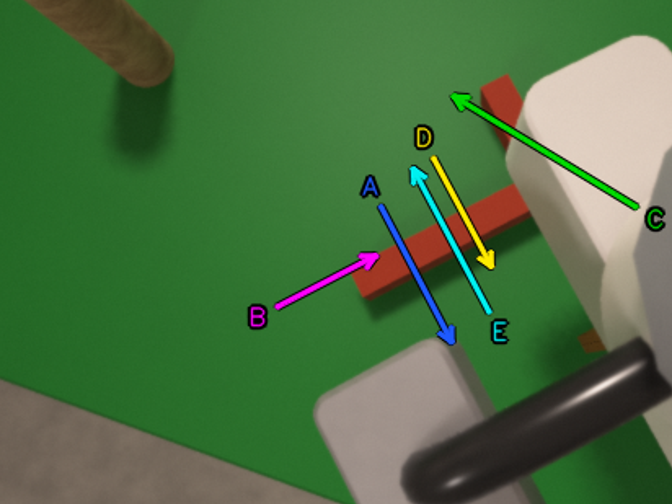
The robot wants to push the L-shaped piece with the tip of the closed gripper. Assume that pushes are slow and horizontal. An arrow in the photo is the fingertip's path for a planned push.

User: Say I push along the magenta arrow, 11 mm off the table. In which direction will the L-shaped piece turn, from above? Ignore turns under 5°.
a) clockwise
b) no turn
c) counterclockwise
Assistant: b
